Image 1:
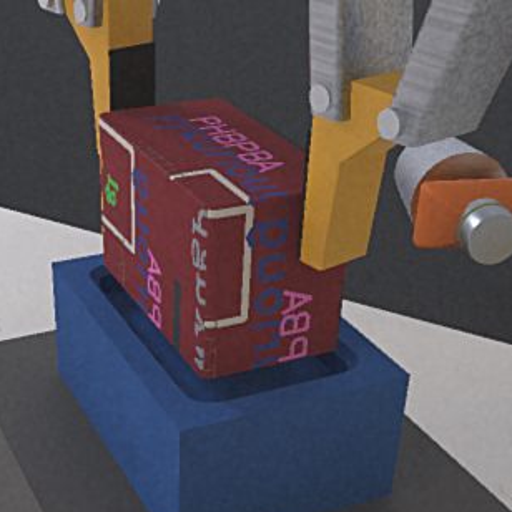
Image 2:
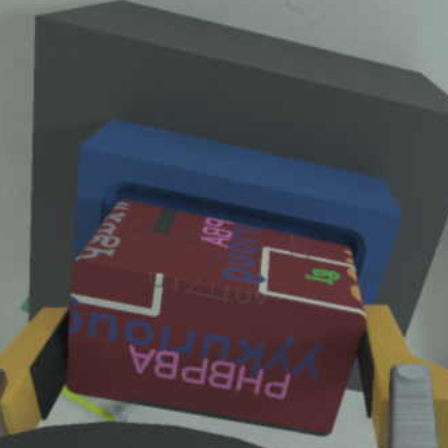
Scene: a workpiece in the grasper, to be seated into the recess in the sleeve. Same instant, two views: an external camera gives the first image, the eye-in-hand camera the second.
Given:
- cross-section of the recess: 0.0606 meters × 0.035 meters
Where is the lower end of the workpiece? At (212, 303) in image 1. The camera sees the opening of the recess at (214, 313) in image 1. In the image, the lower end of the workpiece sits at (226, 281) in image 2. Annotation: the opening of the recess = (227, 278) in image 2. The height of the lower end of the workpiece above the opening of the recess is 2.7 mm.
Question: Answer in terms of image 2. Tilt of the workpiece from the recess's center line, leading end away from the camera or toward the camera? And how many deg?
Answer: 0 degrees
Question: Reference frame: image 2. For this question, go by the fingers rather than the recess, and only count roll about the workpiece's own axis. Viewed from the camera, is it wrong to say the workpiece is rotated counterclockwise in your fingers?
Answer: Yes
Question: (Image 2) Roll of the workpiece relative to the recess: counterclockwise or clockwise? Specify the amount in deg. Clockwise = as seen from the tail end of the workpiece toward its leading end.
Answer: 0 degrees
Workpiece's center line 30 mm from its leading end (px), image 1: (216, 171)
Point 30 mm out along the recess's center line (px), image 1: (219, 184)
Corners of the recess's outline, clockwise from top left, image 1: (92, 270), (225, 245), (356, 364), (200, 401)
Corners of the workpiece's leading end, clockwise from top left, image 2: (116, 197), (353, 246), (322, 354), (106, 313)
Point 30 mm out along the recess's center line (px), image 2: (215, 337)
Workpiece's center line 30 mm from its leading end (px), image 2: (214, 341)
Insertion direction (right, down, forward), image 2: [0.00, -0.50, 0.87]
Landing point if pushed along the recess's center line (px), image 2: (227, 276)
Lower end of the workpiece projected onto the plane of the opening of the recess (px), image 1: (212, 314)
